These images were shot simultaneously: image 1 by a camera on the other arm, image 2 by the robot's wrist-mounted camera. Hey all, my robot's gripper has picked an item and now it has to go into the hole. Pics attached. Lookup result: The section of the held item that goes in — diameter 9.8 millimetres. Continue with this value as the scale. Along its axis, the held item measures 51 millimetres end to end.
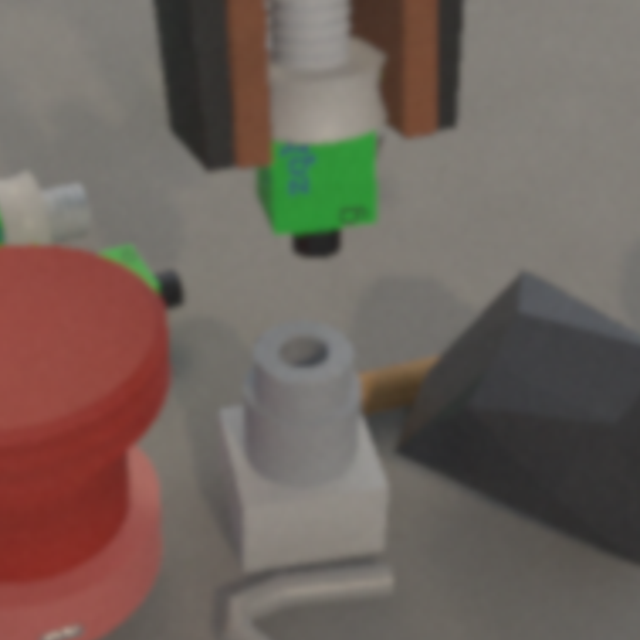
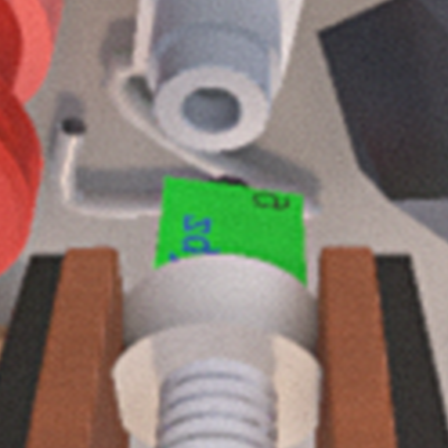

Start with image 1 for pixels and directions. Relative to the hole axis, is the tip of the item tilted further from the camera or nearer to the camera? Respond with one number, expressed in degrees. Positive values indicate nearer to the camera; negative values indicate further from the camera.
+9
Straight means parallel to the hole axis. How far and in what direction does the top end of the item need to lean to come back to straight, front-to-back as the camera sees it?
9° toward the camera
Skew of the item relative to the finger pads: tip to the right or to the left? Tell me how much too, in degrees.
0 degrees
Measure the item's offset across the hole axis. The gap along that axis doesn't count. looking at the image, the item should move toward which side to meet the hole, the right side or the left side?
the left side
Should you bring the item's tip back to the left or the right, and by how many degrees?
The left, 3°
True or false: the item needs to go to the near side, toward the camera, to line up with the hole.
True
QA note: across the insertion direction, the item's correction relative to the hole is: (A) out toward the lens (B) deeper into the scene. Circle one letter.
A
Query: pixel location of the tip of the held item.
[316, 248]
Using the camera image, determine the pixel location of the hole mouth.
[303, 350]
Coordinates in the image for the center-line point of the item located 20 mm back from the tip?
[313, 152]
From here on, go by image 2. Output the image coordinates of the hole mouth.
[211, 110]
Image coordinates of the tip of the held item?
[225, 199]
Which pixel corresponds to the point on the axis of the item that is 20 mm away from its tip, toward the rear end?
[222, 292]
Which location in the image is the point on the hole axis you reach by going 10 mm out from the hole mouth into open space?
[208, 152]
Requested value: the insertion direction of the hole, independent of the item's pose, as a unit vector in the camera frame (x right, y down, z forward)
[0.01, -0.83, 0.56]
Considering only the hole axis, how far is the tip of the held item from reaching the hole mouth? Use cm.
2.23 cm
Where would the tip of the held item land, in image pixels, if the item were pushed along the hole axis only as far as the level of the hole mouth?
[230, 100]
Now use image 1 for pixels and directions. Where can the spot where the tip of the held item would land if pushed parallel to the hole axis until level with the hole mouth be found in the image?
[313, 339]
